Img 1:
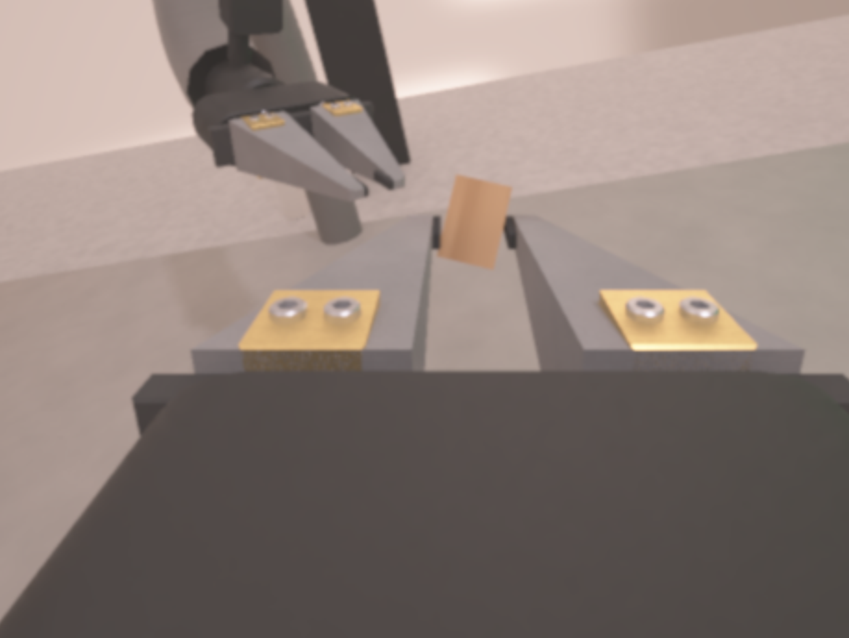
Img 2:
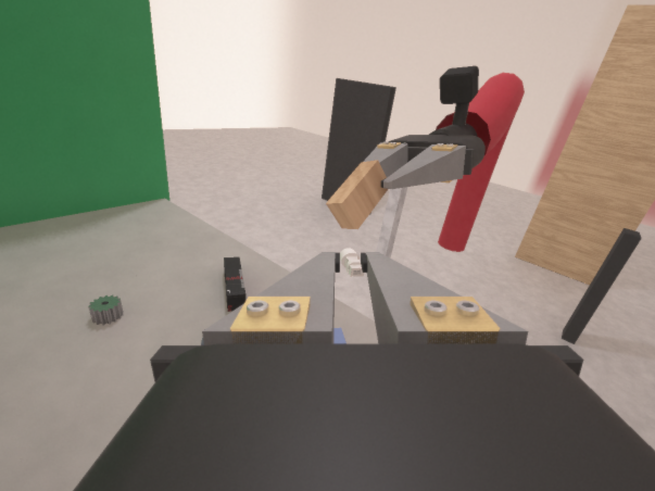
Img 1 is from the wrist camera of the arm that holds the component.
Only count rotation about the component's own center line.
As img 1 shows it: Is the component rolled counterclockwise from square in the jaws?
No
